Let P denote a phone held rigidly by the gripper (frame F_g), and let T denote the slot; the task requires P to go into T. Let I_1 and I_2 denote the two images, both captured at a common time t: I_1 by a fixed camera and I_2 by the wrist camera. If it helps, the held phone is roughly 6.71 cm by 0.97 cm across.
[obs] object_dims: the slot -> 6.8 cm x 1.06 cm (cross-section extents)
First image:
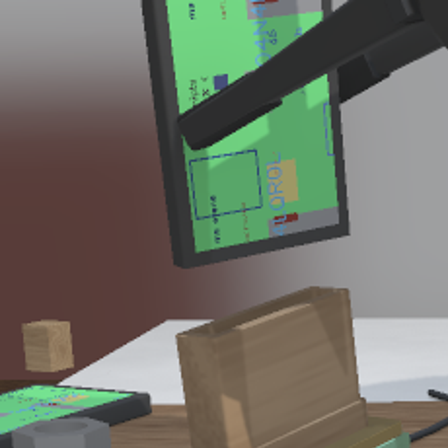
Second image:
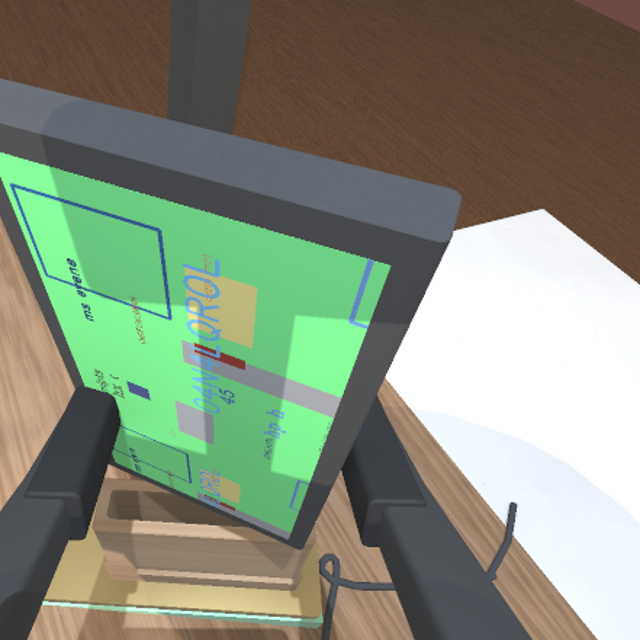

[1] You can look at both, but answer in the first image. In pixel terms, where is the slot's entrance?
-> (265, 310)

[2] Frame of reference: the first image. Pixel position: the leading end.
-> (264, 249)

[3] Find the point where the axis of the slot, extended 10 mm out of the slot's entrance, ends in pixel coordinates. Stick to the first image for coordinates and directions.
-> (262, 283)

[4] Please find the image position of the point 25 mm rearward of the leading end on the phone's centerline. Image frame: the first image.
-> (257, 178)

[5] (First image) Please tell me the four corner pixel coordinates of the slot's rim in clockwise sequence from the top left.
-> (190, 332), (312, 288), (334, 290), (214, 334)

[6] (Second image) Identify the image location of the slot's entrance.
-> (205, 509)

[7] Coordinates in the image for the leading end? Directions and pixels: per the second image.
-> (205, 490)

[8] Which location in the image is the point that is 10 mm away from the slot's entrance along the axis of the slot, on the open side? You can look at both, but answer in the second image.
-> (205, 498)

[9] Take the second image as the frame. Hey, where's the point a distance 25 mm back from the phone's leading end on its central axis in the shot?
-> (203, 457)

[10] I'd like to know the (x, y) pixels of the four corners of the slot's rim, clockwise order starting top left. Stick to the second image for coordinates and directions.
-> (111, 489), (301, 500), (303, 530), (105, 518)

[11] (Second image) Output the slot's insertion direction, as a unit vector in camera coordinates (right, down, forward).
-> [-0.02, 0.64, 0.77]

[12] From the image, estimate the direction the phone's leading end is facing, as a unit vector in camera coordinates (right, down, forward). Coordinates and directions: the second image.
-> [0.01, 0.60, 0.80]

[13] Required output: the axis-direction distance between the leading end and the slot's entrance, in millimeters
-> 22.2

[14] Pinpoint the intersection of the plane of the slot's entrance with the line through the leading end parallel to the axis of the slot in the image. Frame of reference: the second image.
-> (205, 516)

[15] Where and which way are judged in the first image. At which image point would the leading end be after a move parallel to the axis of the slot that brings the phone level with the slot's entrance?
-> (271, 311)

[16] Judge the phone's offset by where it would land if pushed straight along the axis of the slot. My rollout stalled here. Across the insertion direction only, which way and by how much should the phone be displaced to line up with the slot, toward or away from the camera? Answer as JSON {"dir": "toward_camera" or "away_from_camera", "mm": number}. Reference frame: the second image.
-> {"dir": "away_from_camera", "mm": 2.6}

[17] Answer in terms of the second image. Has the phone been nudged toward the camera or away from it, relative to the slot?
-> Toward it

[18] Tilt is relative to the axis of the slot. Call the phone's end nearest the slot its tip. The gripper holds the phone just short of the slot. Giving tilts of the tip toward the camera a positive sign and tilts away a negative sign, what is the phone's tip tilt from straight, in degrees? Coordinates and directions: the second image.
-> -3°

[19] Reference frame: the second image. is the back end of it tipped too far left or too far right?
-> left

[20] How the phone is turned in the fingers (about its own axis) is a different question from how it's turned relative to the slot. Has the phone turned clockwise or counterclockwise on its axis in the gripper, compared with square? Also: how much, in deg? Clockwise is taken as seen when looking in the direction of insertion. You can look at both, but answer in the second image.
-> 23 degrees clockwise

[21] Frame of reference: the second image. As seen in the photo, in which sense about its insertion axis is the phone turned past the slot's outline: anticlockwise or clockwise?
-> clockwise

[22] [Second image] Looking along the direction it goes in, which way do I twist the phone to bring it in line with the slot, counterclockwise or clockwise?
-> Twist it 21° counterclockwise.

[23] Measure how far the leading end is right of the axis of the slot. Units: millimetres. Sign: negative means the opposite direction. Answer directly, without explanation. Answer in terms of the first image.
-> 2.0

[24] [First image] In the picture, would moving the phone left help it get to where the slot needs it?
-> Yes
